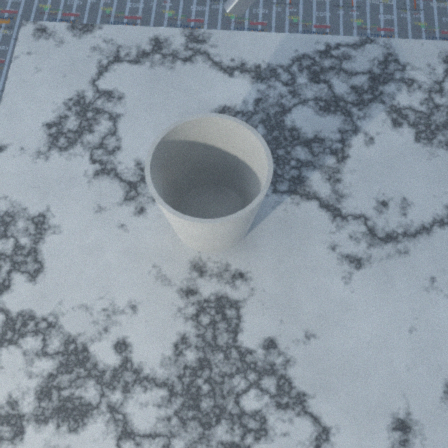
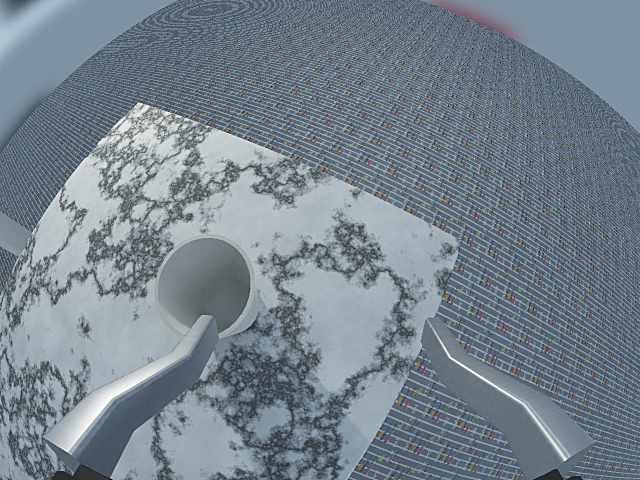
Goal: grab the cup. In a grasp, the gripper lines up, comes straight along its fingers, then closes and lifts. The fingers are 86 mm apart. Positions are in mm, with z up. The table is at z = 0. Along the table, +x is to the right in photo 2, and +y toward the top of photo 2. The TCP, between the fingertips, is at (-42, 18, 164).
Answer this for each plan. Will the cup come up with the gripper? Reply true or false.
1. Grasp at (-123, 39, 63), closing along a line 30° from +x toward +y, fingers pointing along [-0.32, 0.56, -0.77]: true
